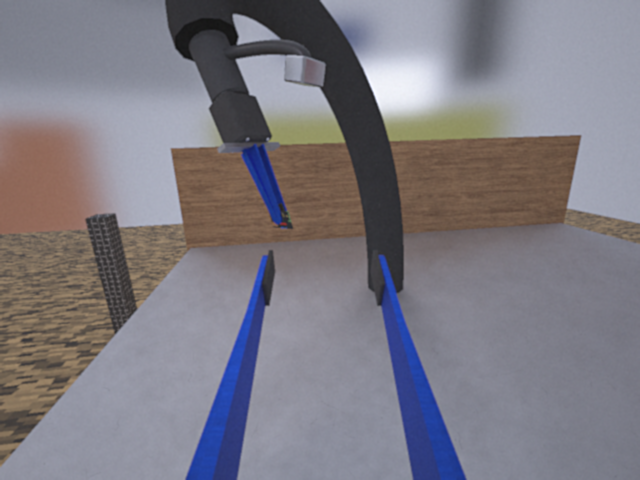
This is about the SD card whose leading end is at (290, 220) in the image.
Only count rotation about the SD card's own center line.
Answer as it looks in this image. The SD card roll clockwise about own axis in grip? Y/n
No
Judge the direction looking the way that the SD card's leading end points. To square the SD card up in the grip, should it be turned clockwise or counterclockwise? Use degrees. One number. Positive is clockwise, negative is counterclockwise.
-14
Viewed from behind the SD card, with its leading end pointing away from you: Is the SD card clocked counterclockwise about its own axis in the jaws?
No
